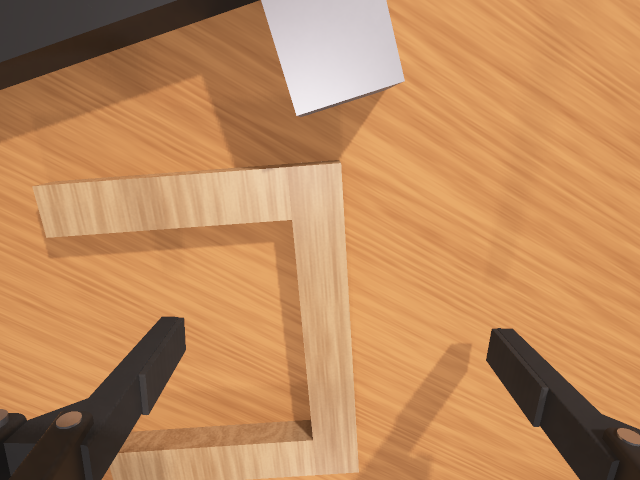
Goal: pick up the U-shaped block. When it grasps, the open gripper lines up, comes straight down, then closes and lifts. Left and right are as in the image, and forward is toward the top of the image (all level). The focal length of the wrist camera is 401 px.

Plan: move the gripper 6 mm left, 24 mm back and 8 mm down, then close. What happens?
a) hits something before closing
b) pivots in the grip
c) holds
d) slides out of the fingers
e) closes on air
c

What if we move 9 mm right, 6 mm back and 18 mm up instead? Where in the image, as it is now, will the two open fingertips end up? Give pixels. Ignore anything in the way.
(199, 381) and (541, 392)

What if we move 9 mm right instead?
(213, 333) and (515, 344)
